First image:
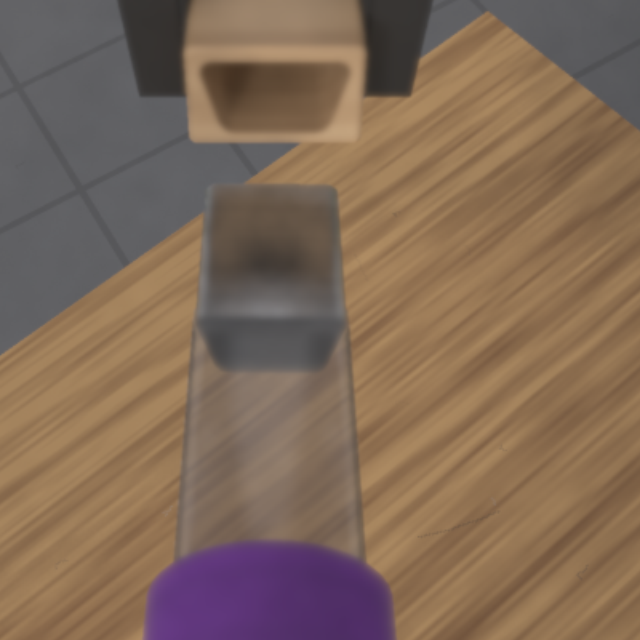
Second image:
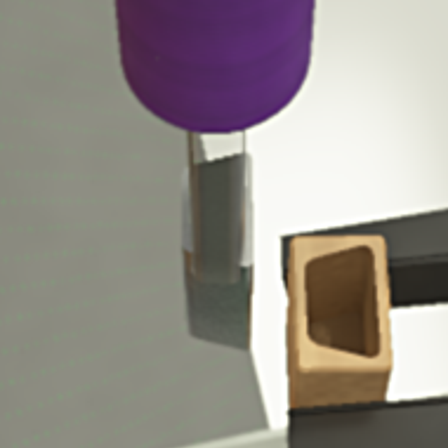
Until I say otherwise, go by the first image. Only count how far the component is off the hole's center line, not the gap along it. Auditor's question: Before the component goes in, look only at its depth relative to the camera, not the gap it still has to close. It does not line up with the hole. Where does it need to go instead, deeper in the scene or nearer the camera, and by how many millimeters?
Nearer the camera, 14.3 mm
